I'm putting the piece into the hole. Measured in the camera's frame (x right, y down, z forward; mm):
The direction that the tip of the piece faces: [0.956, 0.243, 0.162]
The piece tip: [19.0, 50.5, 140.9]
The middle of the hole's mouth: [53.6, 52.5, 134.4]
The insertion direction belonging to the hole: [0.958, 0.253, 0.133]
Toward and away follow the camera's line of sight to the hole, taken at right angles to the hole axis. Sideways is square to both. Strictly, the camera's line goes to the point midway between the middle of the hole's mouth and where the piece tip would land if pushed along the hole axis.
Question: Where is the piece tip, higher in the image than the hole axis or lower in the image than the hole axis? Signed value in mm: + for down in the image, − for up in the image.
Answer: 3.3
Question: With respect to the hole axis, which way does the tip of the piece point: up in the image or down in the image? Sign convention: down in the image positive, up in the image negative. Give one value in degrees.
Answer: -1
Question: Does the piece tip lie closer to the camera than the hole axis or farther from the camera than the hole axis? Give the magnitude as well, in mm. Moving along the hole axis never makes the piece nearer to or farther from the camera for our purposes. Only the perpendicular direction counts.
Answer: Farther, 12.5 mm
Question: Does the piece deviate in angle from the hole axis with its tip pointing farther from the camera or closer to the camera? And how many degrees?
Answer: Farther, 1°
